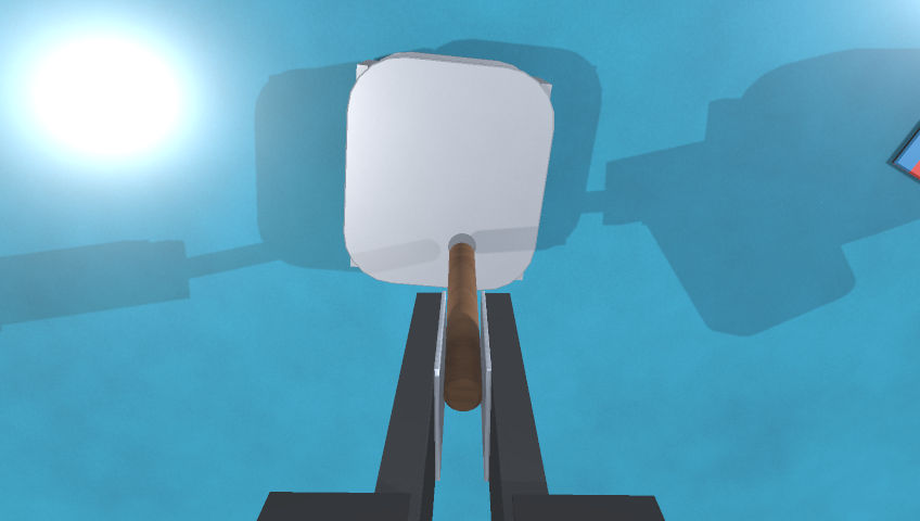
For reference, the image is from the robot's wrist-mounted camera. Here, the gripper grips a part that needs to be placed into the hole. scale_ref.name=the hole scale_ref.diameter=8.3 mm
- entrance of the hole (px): (462,246)
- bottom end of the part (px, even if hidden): (461,253)
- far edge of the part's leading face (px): (462,262)
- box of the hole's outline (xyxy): [448, 233, 475, 259]
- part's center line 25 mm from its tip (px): (462,292)
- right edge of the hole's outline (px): (475,245)
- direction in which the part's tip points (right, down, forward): [0.00, -0.40, 0.92]
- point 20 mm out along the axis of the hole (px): (464,272)

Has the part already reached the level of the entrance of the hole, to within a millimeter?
no
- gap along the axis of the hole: 7.7 mm
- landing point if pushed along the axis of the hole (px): (461,244)

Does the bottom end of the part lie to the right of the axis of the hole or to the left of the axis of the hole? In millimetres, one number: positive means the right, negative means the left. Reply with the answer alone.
-0.2

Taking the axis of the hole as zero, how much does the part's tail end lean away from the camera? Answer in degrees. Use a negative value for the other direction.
+1.5

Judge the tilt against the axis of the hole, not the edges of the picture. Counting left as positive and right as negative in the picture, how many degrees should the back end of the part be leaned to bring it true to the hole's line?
-1.6°

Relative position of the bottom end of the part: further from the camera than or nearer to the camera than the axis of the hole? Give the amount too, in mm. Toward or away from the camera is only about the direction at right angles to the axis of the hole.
nearer, 0.8 mm

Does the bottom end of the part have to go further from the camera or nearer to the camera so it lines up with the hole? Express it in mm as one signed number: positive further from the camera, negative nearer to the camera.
+0.8
